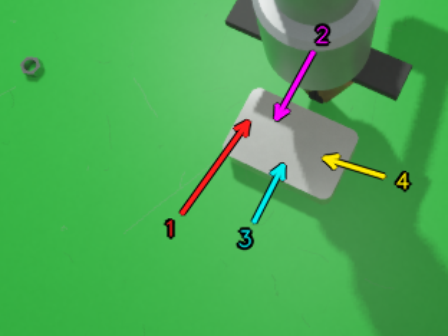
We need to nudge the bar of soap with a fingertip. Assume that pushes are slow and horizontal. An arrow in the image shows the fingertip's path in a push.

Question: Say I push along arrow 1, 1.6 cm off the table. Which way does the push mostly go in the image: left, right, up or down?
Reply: up

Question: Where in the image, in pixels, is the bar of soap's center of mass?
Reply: (291, 147)

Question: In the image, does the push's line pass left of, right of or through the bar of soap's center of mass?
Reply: Left of it

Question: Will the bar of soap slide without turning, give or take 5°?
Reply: No
